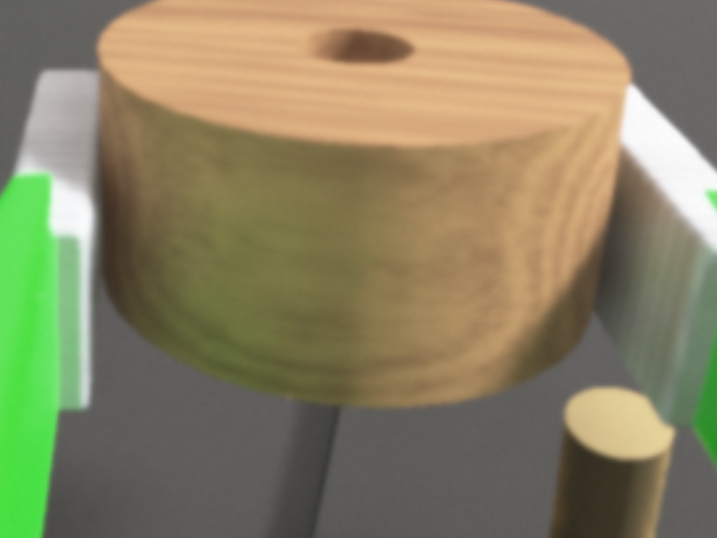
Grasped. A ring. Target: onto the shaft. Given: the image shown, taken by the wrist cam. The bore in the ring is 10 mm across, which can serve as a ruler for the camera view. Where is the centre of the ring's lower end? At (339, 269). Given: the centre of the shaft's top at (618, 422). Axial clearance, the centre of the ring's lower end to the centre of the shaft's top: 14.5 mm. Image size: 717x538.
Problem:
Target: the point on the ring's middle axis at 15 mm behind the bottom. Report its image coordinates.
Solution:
(350, 118)
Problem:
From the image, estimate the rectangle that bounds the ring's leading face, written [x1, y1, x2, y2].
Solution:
[102, 172, 590, 409]
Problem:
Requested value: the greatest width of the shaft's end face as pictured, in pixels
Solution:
110
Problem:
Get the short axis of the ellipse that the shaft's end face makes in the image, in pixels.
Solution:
66
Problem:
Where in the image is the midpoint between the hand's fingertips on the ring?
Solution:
(328, 152)
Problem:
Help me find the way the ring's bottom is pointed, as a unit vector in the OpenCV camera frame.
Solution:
[0.00, 0.93, 0.38]
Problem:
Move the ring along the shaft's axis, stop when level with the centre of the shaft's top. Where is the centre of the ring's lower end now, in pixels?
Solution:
(338, 389)
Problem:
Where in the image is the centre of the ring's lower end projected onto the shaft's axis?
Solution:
(639, 296)
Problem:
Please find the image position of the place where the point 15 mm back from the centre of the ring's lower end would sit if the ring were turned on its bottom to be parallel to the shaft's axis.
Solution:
(340, 127)
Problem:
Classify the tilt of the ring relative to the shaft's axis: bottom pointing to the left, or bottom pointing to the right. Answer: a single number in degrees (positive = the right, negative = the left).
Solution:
-2
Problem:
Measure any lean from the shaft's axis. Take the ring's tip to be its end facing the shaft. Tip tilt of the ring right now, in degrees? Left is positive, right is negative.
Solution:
+2°
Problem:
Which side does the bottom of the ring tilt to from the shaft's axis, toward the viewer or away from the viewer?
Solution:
Toward
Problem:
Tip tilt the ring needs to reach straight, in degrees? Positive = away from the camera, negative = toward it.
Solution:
+8°
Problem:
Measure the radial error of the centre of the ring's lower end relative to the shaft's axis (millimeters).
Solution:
25.8
